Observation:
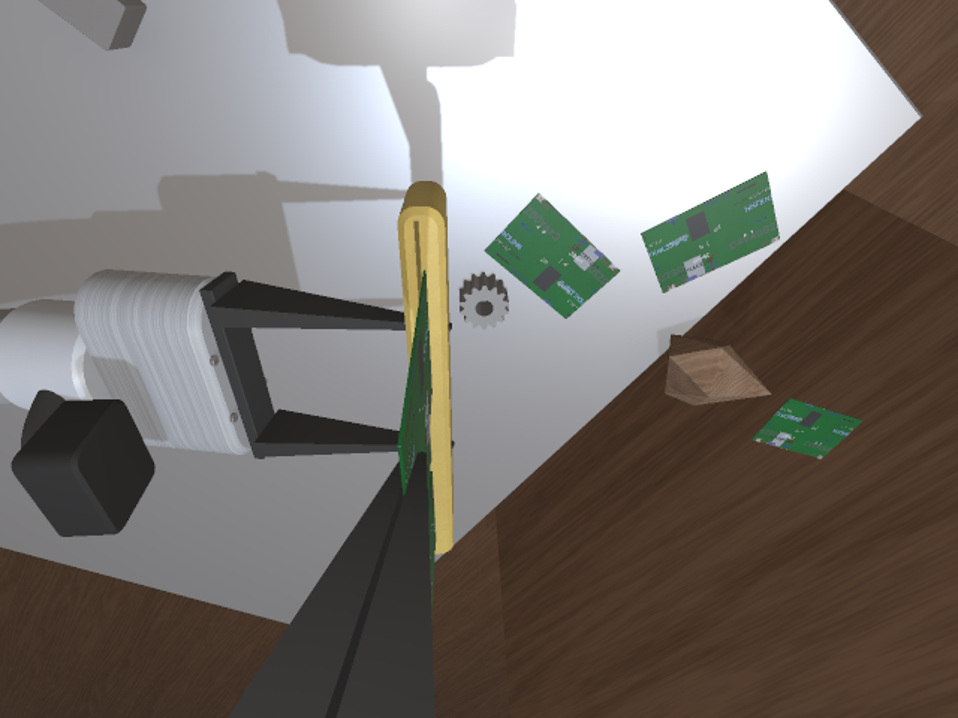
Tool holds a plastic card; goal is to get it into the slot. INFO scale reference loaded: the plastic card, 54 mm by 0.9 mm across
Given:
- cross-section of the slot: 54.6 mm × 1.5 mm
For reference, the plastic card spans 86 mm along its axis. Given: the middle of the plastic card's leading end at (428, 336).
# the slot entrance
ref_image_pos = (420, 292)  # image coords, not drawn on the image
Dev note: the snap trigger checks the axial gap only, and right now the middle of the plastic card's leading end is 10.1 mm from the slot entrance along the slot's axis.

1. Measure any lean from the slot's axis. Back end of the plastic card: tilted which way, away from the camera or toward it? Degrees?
Away from the camera, 2°
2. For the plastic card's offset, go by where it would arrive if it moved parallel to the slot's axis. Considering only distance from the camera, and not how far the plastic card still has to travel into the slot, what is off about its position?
It is too far from the camera
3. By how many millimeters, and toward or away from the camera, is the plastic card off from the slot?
12.6 mm away from the camera.
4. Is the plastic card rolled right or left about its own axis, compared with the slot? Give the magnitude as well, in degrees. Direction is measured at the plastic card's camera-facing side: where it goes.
0°
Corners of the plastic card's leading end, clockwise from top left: (423, 273), (426, 273), (432, 389), (430, 389)
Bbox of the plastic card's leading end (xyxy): [423, 273, 432, 389]
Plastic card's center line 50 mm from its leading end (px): (419, 425)
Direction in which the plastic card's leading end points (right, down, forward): [-0.03, -0.58, 0.81]
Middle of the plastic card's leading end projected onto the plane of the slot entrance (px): (429, 323)
